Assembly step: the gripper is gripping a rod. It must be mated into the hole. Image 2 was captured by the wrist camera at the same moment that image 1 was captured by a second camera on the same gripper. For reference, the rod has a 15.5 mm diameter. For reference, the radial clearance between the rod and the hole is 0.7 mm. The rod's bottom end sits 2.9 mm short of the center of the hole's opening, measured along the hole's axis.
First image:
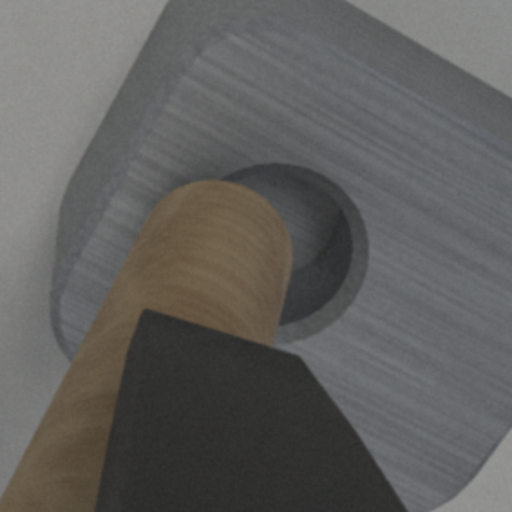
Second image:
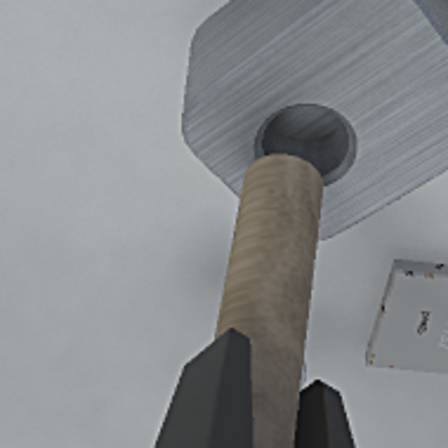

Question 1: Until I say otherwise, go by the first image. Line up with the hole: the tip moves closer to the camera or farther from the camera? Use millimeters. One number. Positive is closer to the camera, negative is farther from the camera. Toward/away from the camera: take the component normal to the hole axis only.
-2.9

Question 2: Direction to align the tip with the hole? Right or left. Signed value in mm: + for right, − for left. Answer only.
5.4

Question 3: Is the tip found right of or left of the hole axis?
left

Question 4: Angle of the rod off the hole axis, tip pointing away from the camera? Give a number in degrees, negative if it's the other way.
4

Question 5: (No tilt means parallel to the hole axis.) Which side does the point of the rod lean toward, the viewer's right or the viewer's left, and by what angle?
The viewer's right, 9°

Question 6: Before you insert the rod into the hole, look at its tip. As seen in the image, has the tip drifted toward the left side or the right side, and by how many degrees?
The right side, 9 degrees

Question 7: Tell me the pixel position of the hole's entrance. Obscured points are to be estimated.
(272, 257)

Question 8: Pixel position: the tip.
(217, 249)

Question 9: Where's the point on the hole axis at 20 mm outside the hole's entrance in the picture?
(287, 337)

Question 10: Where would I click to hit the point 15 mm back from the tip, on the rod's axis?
(198, 301)

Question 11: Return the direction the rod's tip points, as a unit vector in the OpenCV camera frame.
[0.14, -0.46, 0.88]

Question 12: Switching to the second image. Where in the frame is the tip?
(284, 176)

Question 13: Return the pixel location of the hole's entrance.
(305, 148)

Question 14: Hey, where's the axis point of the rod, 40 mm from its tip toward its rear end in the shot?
(259, 343)

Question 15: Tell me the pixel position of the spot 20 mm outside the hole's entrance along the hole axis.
(307, 214)

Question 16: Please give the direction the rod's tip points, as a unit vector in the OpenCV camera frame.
[0.11, -0.82, 0.57]

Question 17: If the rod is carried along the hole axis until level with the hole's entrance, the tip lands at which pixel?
(284, 167)

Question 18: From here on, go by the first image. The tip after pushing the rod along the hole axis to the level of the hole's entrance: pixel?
(216, 239)
